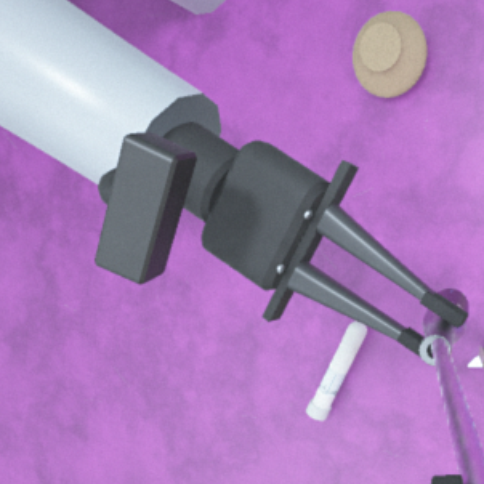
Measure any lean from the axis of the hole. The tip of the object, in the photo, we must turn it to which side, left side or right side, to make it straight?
right
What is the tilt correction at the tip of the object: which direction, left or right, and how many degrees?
Right, 8°
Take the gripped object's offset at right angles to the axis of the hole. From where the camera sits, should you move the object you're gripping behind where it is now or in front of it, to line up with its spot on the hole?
Behind
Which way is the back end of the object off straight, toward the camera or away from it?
Toward the camera, by 3°.
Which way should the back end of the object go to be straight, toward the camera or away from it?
Away from the camera, by 3°.
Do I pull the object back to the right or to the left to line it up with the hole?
left
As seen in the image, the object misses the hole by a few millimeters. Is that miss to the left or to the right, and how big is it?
To the right, 1.2 mm
